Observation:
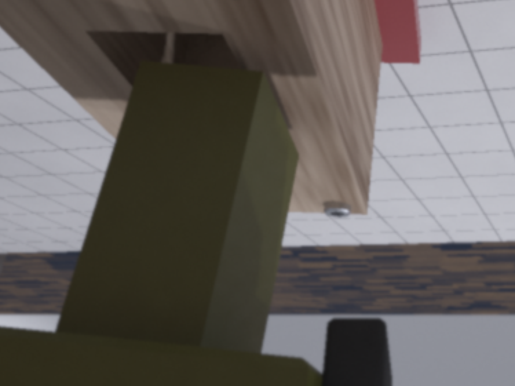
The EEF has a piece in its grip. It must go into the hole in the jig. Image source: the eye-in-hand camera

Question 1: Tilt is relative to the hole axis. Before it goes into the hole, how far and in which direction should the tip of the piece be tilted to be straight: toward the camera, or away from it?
1.5° away from the camera

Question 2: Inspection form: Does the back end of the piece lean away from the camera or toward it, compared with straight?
The back end leans 1.5° away from the camera.

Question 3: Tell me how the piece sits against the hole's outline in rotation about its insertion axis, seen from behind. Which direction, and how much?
Clockwise, 2.0 degrees

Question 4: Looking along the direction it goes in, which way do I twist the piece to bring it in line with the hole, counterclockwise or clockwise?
Twist it 2.0° counterclockwise.

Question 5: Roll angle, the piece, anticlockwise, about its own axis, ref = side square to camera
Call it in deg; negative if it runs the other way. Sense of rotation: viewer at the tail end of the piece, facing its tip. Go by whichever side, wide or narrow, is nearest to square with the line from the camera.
18.5

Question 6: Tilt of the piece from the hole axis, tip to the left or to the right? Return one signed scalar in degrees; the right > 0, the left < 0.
2.6
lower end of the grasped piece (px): x=229, y=113
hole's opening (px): x=191, y=87
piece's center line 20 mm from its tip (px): x=195, y=252
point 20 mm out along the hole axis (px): x=161, y=222
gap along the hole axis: 3.5 mm
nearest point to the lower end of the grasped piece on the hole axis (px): x=187, y=109
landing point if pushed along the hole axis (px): x=233, y=91
